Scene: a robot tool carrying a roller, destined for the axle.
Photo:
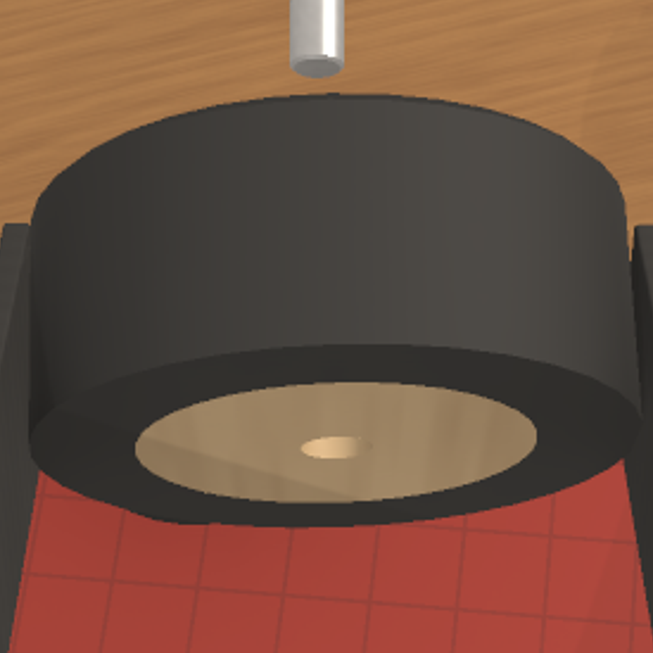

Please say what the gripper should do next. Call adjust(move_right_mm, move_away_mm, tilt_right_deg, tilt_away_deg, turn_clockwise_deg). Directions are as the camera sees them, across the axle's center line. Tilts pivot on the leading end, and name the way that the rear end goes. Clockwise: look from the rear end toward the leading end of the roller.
adjust(-0.9, 0.6, -2, 3, 0)
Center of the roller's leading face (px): (329, 220)
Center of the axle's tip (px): (317, 68)
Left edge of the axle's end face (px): (289, 68)
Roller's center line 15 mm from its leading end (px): (336, 425)
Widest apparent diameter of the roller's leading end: 593 px
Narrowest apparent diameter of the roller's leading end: 234 px
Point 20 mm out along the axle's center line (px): (316, 338)
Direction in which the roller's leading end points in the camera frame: [-0.04, -0.95, 0.30]
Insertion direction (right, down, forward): [-0.01, -0.97, 0.25]
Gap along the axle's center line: 0.0116 m
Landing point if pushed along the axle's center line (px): (329, 64)
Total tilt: 4 degrees
